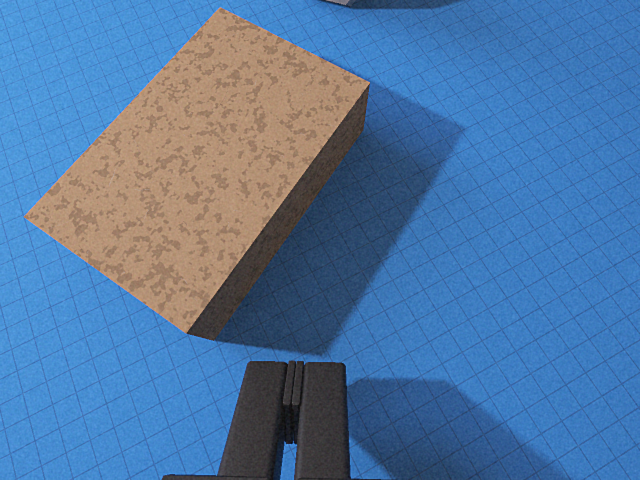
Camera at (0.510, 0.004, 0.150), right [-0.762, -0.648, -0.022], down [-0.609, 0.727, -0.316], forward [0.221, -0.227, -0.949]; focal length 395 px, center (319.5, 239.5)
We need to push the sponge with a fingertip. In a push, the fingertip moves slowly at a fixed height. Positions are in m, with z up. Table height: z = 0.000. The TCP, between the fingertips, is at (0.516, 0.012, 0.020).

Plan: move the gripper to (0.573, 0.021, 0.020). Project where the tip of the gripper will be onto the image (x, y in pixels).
(152, 285)

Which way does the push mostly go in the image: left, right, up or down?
left

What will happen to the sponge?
It slides, and turns clockwise by about 25° (seen from above).

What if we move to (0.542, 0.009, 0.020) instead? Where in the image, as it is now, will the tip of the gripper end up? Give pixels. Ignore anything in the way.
(243, 319)
